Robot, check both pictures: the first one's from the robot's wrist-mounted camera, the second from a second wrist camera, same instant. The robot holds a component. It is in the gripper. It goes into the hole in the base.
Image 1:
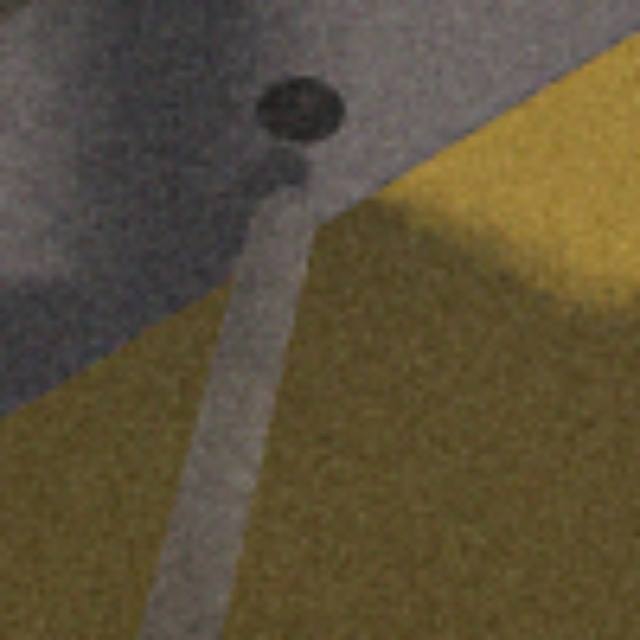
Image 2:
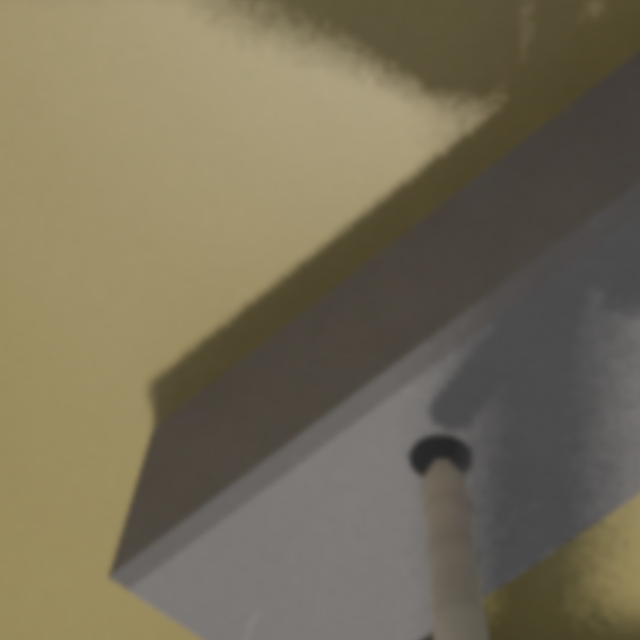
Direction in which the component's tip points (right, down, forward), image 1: [0.15, -0.51, 0.84]
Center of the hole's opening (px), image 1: (301, 110)
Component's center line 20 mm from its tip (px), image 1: (232, 424)
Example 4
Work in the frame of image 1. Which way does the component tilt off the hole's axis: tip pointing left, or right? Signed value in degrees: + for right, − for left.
8
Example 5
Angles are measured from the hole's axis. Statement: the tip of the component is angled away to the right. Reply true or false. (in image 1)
true
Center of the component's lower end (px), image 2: (441, 465)
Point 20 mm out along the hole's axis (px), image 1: (291, 334)
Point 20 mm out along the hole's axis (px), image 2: (426, 629)
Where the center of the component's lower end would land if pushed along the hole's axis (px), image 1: (292, 148)
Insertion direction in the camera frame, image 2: [-0.06, -0.55, 0.83]
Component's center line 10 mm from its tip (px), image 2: (451, 550)
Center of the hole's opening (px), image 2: (440, 458)
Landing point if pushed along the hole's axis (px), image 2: (444, 430)
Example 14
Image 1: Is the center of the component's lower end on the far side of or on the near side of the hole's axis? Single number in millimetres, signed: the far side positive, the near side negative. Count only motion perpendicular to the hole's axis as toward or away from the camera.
3.3
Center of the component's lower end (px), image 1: (290, 194)
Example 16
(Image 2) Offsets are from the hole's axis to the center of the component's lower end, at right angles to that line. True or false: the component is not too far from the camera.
True
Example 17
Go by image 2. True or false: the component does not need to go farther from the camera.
False
